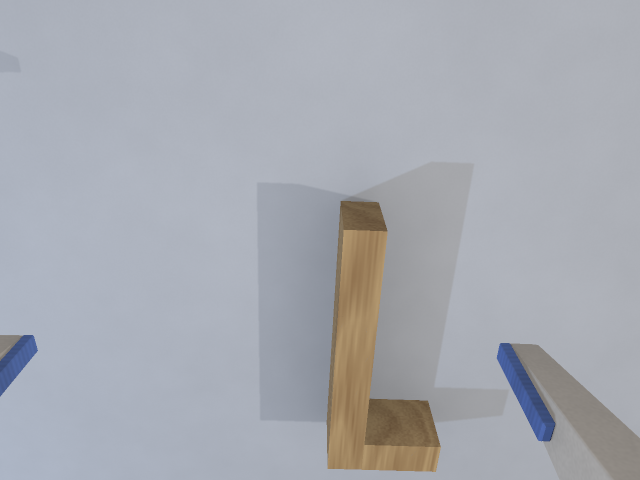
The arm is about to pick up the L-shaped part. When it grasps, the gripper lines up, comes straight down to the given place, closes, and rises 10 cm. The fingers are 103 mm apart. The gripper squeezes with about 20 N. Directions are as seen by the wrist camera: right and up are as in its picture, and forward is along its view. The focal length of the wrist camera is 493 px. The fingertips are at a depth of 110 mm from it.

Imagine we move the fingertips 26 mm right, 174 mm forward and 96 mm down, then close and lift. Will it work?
No

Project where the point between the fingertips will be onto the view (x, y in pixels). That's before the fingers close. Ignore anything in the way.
(344, 447)

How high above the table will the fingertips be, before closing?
14 mm

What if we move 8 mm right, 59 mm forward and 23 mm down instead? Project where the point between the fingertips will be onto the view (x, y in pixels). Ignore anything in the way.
(310, 374)

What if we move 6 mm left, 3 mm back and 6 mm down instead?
(238, 377)
